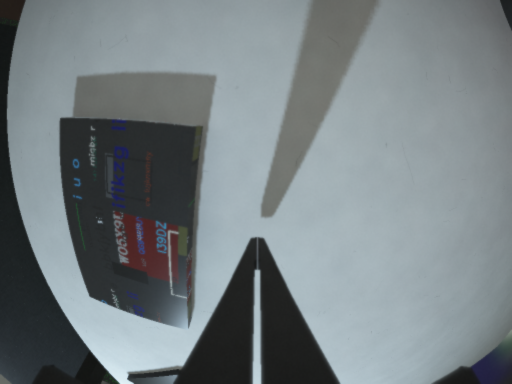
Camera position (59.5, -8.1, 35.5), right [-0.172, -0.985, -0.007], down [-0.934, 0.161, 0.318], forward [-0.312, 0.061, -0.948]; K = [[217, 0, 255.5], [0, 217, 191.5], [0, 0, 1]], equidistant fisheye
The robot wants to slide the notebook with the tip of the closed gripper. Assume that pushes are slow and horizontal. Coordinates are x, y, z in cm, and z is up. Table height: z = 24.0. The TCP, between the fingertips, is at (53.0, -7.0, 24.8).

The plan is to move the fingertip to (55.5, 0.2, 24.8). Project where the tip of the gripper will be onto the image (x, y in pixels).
(136, 219)

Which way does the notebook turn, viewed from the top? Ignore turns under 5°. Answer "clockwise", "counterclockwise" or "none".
counterclockwise
